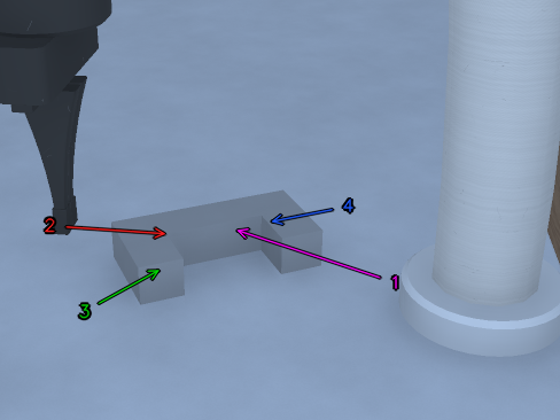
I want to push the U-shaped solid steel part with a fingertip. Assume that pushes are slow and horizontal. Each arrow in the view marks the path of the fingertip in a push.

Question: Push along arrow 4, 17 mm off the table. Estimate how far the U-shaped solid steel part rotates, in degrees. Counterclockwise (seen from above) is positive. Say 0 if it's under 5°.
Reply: 0
